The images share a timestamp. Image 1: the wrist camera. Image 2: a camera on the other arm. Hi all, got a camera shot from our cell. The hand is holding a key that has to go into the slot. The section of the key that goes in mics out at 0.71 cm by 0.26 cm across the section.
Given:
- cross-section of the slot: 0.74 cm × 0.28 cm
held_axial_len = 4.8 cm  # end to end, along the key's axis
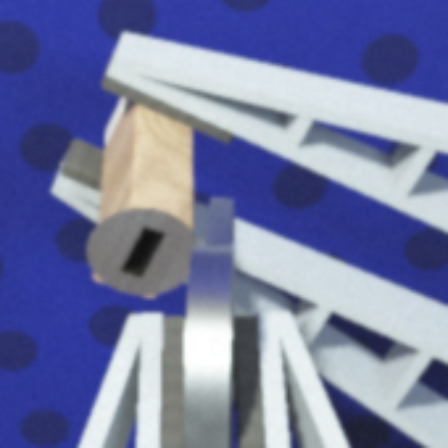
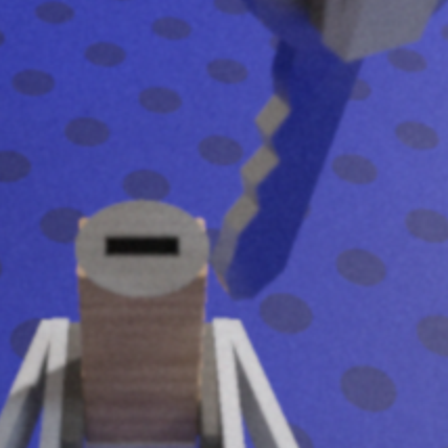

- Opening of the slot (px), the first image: (142, 252)
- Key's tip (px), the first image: (222, 217)
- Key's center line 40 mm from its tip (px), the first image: (210, 390)
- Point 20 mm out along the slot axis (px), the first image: (138, 372)
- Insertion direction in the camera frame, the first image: [0.00, -0.56, 0.83]
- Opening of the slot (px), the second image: (142, 246)
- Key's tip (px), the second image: (236, 291)
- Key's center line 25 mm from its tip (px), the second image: (319, 53)
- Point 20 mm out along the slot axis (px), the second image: (143, 81)
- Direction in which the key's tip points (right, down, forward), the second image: [-0.22, 0.83, 0.51]
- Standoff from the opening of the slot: 0.0005 m
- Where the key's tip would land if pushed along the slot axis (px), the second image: (235, 294)
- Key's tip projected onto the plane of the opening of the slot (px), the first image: (222, 215)
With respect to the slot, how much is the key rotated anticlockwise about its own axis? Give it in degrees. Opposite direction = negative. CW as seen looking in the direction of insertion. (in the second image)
25
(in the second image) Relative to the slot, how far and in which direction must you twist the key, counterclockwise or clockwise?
Twist it 25° clockwise.
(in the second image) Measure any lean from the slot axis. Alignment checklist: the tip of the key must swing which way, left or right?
right
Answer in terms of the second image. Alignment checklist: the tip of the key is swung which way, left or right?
left
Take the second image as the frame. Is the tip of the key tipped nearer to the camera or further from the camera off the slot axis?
Nearer
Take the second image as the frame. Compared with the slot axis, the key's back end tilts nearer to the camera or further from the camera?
Further
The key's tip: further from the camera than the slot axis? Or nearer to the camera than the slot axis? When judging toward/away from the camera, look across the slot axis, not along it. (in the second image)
Nearer
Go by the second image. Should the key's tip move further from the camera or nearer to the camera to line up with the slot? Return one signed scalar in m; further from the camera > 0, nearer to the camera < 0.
0.0057
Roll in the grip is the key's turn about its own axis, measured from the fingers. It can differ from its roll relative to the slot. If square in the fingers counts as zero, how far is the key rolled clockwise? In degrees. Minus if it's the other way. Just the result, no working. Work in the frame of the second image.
0
